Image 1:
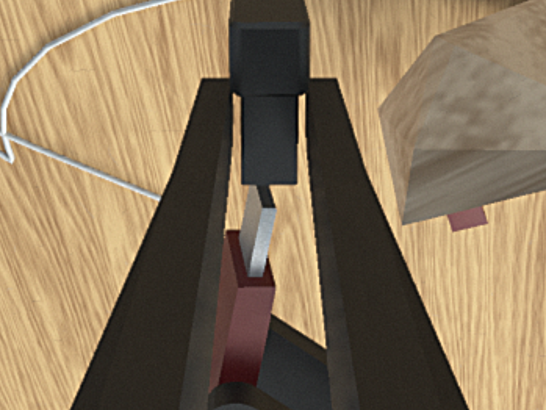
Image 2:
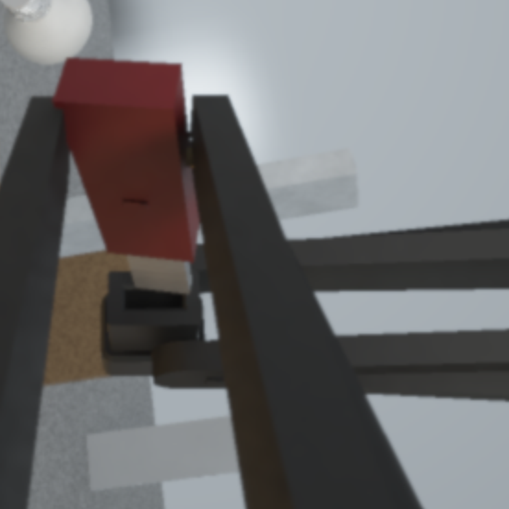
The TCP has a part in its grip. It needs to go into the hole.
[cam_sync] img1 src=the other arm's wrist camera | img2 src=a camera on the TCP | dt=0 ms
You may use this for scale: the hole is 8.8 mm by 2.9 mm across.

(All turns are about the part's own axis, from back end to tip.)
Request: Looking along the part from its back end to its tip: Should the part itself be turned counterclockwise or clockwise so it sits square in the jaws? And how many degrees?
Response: Counterclockwise, 12°
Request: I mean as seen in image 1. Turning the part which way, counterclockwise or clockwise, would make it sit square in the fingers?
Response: Clockwise
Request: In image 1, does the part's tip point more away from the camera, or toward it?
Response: Toward
